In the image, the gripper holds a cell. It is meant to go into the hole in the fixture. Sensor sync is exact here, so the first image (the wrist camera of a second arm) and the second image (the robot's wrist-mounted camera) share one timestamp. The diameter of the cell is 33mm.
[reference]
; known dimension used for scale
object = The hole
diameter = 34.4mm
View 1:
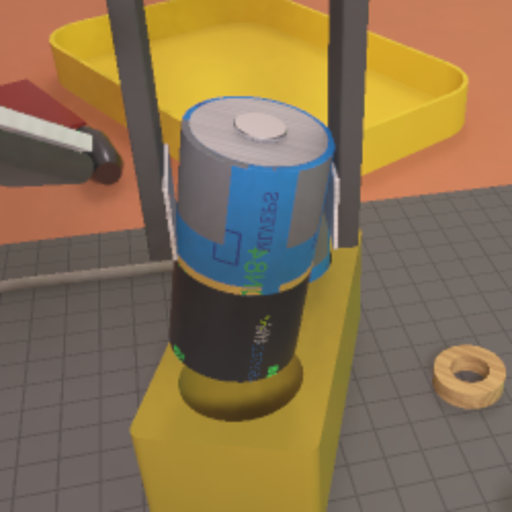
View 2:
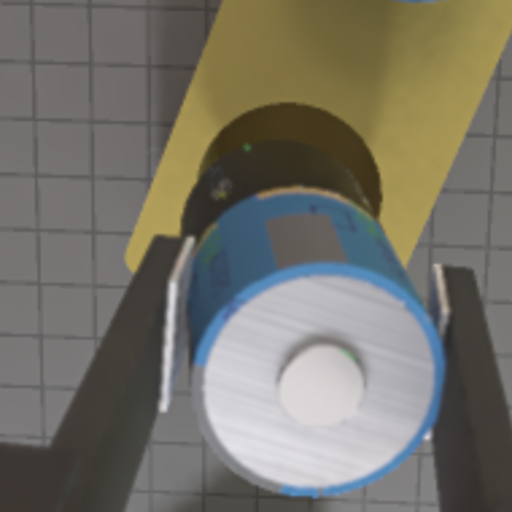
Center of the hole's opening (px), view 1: (241, 376)
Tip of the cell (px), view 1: (233, 338)
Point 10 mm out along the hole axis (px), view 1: (238, 349)
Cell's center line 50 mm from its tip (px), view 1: (254, 174)
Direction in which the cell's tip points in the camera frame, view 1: [-0.21, 0.76, 0.61]
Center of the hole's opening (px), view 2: (288, 195)
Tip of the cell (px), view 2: (275, 231)
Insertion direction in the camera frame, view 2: [0.04, -0.25, 0.97]
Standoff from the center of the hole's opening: 16.3 mm
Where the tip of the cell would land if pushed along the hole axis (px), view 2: (282, 208)
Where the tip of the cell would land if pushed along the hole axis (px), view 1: (239, 383)

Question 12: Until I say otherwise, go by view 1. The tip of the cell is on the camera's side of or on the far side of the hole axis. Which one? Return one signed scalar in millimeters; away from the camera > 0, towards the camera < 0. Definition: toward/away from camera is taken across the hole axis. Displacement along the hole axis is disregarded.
-2.7

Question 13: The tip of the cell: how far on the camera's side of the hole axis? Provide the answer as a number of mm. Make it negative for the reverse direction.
2.7

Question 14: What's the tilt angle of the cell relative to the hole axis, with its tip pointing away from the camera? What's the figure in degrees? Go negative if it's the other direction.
3

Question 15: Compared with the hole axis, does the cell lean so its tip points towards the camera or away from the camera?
Away

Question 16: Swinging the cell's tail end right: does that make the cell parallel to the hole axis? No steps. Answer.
No

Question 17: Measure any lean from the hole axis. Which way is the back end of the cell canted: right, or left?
It's canted right.
